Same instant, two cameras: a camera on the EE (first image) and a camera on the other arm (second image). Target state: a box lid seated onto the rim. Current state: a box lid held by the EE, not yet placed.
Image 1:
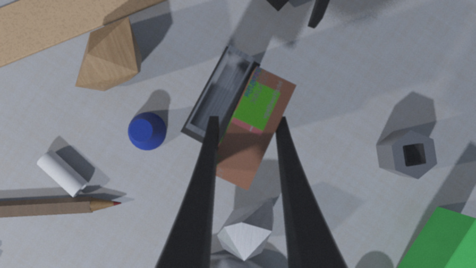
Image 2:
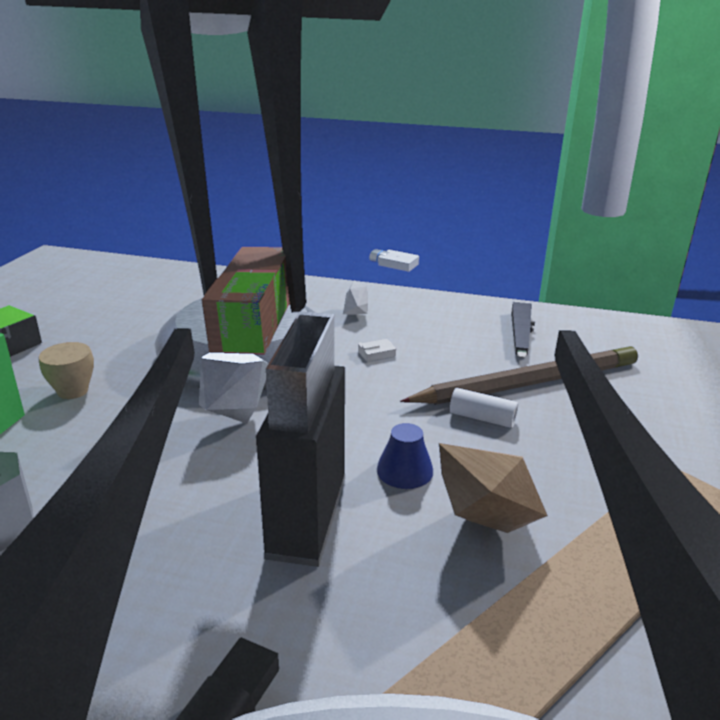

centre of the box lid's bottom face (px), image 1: (248, 128)
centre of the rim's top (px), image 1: (220, 92)
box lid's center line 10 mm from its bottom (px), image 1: (250, 128)
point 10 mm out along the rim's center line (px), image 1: (220, 90)
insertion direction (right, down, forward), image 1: [-0.03, 0.02, 1.00]
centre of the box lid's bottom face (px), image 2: (255, 322)
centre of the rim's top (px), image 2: (302, 339)
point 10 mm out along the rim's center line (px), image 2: (301, 313)
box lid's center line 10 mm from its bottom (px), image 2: (252, 296)
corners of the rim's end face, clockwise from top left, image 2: (299, 311), (334, 314), (306, 372), (265, 368)
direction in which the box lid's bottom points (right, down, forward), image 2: [0.02, 0.88, 0.48]
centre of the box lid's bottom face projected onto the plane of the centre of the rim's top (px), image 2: (255, 323)
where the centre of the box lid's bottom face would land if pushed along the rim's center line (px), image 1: (248, 128)
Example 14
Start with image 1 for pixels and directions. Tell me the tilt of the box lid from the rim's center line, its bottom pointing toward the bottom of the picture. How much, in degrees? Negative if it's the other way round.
-1
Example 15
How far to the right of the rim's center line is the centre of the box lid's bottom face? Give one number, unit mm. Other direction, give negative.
+13
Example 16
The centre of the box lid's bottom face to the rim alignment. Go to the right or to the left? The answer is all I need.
left
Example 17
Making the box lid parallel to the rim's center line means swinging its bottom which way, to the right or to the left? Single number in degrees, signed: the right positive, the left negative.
+2
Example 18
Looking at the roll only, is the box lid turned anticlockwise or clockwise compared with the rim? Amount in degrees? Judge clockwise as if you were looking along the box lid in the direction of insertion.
anticlockwise, 3°
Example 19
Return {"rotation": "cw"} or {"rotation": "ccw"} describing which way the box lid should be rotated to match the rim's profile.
{"rotation": "cw"}
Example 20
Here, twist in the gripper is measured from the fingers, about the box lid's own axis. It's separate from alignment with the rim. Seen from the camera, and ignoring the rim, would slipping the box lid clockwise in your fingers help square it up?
No
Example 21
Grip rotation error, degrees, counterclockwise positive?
-25°
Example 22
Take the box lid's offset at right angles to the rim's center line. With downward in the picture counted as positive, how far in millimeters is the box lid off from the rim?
+17 mm
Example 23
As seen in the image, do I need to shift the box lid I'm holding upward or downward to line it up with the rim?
upward
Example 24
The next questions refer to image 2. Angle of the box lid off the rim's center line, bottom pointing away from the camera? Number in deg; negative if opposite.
-1
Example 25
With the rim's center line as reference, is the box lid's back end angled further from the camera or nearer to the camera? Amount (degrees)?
further, 1°
